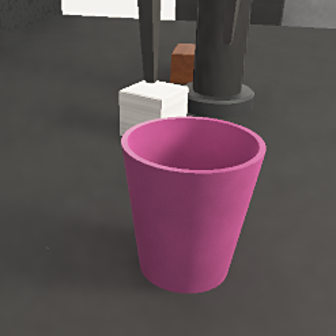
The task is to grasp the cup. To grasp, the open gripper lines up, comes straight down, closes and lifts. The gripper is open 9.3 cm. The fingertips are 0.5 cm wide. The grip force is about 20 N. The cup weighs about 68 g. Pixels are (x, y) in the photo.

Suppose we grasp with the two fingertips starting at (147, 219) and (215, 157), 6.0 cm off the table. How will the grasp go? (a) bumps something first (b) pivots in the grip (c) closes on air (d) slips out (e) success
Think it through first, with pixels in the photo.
Way in: clear.
The fingers overlap it by 2.8 cm from their tips.
Width at the pads: 8.1 cm
Once gripped, the pads press on it head-on.
Weight: about 68 g
Center of mass: (187, 211), 0.5 cm horizontally from the middle of where it's gripped
The pads can hold that.
Answer: e
